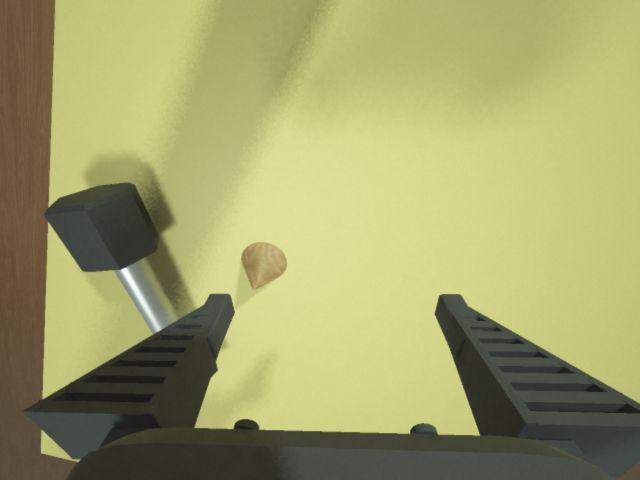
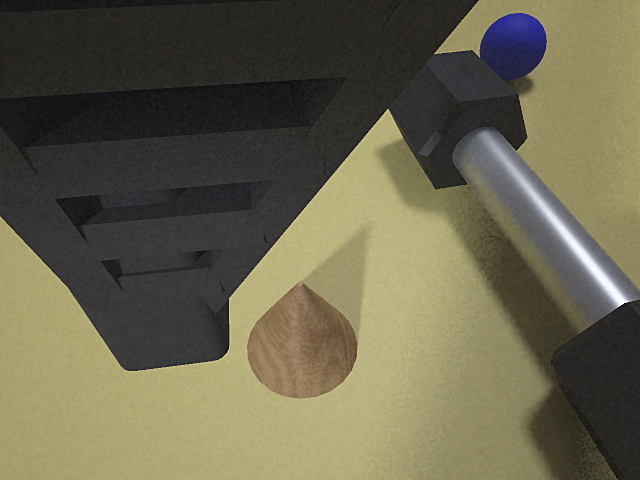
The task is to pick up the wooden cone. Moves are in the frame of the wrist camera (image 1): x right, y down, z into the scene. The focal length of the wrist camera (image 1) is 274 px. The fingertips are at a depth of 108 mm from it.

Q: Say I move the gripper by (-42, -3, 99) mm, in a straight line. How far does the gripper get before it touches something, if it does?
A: All the way

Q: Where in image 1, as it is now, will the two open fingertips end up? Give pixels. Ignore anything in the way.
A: (219, 269) and (324, 269)

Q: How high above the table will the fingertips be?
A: 30 mm

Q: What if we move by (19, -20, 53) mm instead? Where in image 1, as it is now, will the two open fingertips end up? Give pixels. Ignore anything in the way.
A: (293, 248) and (429, 247)

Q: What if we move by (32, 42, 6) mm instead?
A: (312, 399) and (507, 403)

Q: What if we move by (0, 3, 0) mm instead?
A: (233, 310) and (436, 311)

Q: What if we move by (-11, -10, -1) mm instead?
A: (203, 279) and (408, 279)

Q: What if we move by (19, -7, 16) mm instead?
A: (285, 280) and (462, 280)

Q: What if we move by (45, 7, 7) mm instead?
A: (343, 315) and (538, 317)
